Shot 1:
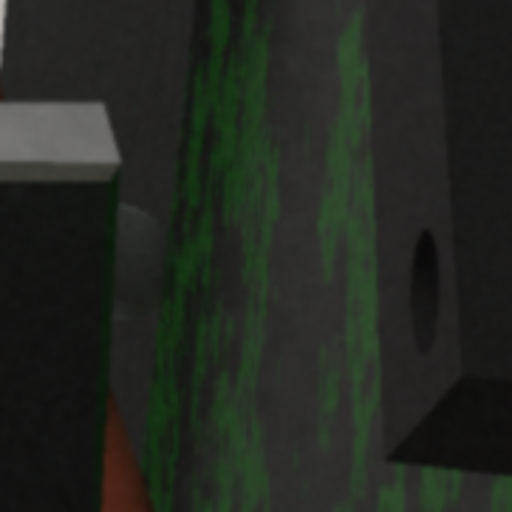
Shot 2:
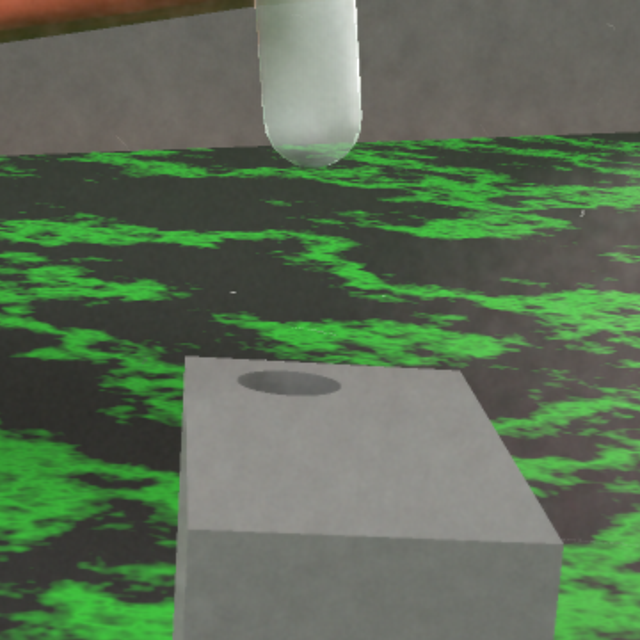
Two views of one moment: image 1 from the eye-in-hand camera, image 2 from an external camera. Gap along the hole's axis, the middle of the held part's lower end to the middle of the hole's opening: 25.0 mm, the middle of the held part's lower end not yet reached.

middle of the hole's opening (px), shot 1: [424, 291]
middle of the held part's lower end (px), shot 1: [173, 275]
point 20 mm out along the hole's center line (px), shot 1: [224, 269]
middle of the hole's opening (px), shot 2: [289, 382]
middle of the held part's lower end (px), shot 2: [315, 165]
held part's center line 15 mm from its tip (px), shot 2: [307, 30]
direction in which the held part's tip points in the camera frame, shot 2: [0.04, 0.91, 0.40]
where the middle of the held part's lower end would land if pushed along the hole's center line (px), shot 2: [302, 382]
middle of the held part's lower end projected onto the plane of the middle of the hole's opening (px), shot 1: [421, 304]
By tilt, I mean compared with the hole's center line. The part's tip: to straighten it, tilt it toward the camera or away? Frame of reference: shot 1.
Toward, by 5°.
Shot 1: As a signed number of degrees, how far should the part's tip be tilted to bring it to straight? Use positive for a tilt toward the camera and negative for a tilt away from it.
+5°
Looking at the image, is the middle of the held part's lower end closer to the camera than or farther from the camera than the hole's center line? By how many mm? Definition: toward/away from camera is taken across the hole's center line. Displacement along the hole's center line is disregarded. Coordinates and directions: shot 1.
farther, 1.2 mm
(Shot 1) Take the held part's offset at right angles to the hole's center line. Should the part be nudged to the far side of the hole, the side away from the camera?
No
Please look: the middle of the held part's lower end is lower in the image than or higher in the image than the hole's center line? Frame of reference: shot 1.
lower
